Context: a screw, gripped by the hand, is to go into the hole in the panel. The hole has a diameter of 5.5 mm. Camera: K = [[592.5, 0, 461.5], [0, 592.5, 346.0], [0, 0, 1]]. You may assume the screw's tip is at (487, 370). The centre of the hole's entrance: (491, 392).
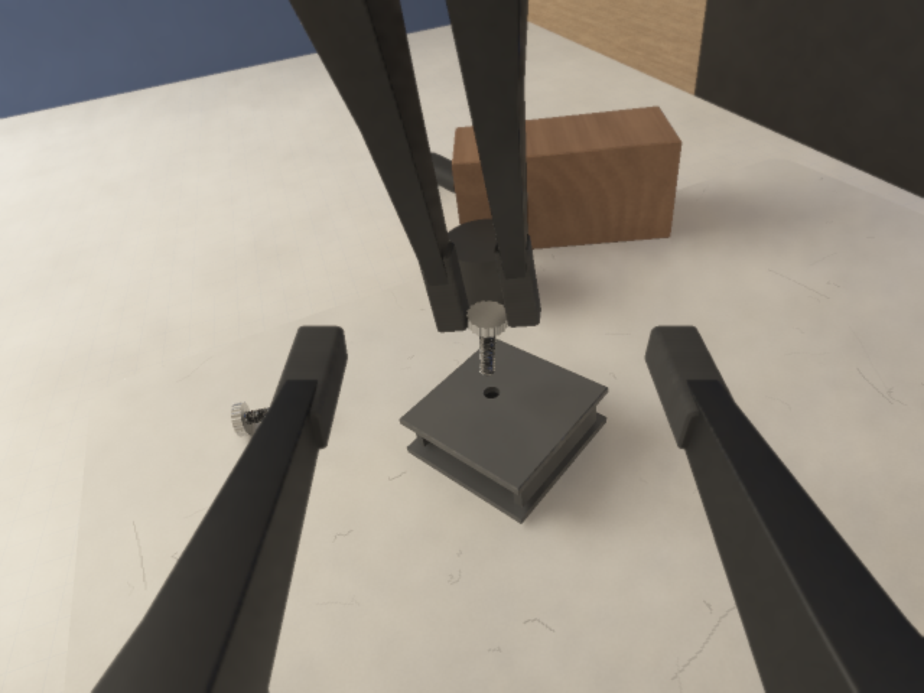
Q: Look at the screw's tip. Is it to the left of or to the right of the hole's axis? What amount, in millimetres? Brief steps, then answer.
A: Tip at (487, 370), hole at (491, 392)
Gap along the axis ≈ 9.8 mm
Pushed straight in, it lands at (489, 392)
Its miss has a component of 1.9 px to the left
Scale that way ≈ 3.1 px/mm
Offset = 1.9 / 3.1 = 0.6 mm
Answer: 0.6 mm left

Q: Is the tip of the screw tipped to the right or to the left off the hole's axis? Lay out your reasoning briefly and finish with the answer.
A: Tip at (487, 370)
20 mm back along its center line: (487, 323)
If it were straight, that would be at (480, 320)
The difference has a component of 6.3 px to the right
At about 3.46 px/mm, that's 6.3 / 3.46 = 1.8 mm
Its rear end leans asin(1.8 / 20) = 5° that way, so its tip points to the left
Answer: left

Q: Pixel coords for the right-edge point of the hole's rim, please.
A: (500, 391)

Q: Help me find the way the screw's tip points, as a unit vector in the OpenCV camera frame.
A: [0.02, 0.70, 0.71]

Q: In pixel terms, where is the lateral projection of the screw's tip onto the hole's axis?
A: (489, 370)
